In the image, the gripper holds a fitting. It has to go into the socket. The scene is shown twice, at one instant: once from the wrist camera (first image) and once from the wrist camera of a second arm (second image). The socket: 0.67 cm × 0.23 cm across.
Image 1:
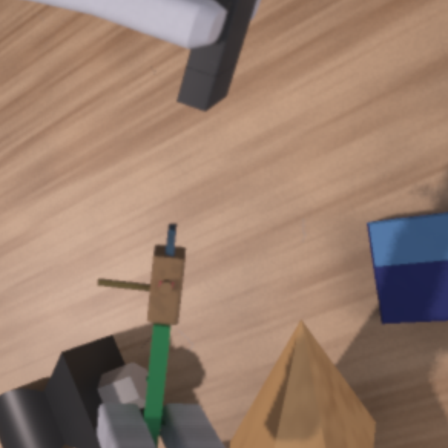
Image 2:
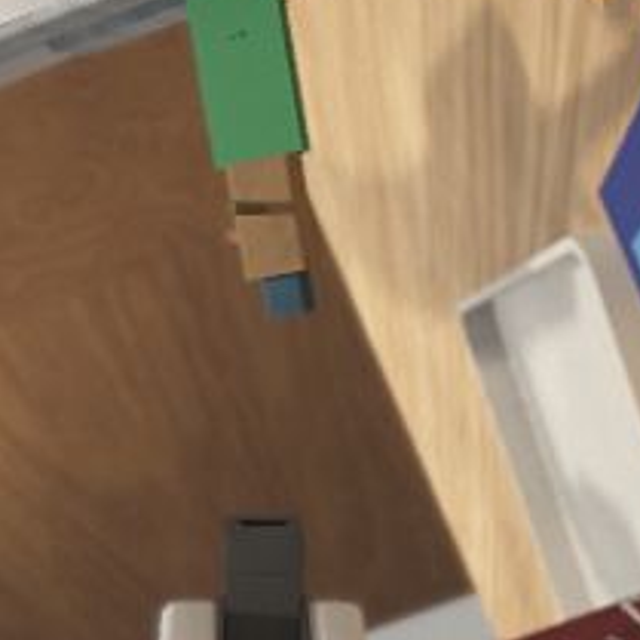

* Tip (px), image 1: [172, 226]
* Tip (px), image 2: [290, 315]
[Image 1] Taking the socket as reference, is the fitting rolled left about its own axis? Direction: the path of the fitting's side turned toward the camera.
No
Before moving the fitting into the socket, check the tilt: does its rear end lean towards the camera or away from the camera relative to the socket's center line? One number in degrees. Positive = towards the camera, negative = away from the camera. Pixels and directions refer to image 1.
+14.4
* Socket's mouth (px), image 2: [263, 523]
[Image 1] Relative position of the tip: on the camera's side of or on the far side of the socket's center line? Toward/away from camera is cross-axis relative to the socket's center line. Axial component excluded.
Far side
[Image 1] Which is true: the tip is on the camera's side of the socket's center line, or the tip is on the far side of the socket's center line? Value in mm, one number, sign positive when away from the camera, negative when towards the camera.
+2.4
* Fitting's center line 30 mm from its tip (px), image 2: [243, 45]
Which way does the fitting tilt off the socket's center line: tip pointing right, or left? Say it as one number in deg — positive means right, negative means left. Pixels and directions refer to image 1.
-10.0
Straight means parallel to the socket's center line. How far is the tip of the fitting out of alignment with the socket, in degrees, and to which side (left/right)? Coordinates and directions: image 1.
10.0 degrees, left
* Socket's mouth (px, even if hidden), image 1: [202, 98]
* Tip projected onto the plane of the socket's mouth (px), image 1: [211, 95]
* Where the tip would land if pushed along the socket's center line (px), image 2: [285, 521]
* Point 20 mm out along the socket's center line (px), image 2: [266, 363]
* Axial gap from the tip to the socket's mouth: 25.6 mm
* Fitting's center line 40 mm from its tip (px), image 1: [152, 421]
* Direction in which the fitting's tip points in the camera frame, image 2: [0.18, 0.97, 0.17]
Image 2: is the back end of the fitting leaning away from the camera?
yes
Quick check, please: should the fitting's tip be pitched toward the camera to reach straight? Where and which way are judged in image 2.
No
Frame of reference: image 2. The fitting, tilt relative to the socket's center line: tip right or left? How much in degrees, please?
Right, 11.3 deg
